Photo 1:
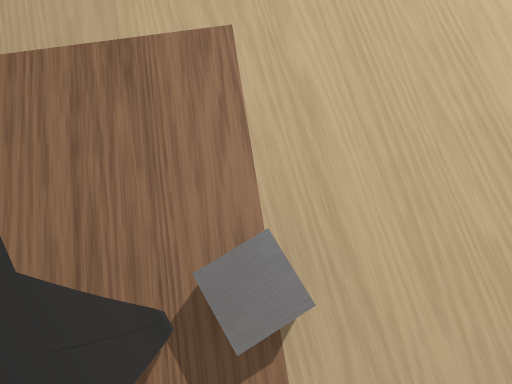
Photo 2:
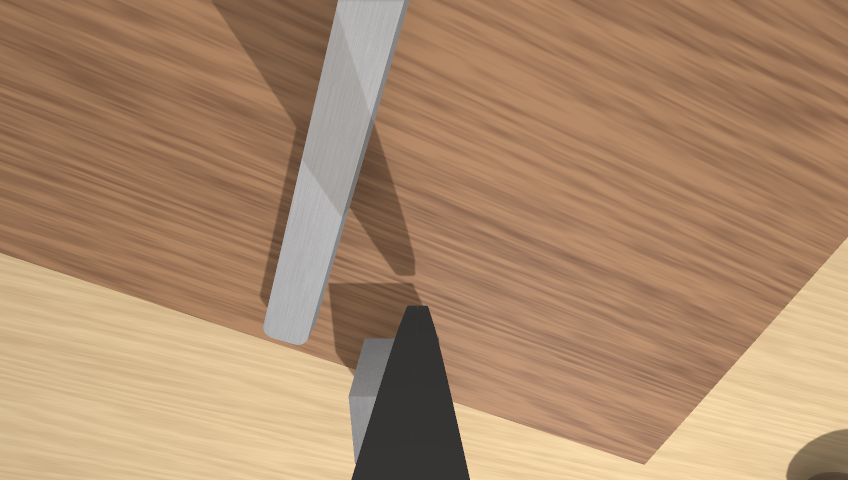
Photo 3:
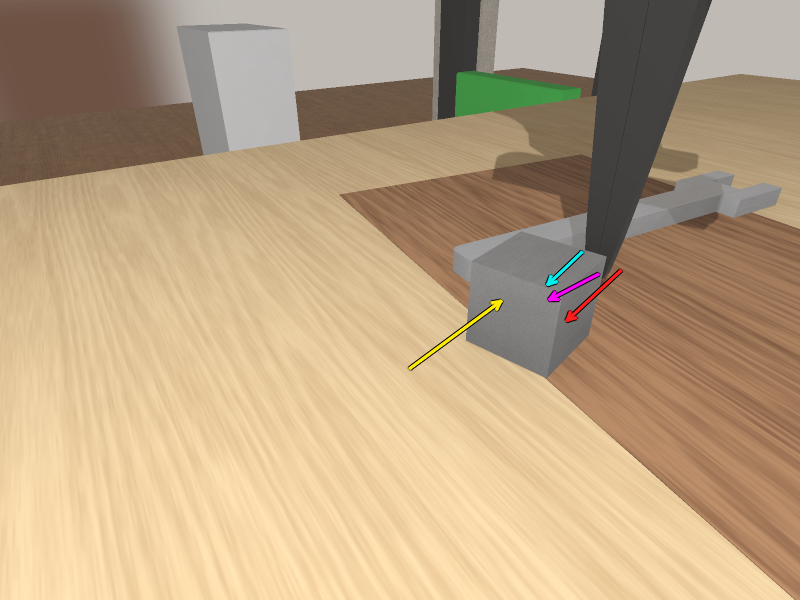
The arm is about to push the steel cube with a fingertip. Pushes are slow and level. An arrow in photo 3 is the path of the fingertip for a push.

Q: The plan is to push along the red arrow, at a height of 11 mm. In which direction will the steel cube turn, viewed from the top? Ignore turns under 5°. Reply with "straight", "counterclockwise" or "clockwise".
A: clockwise
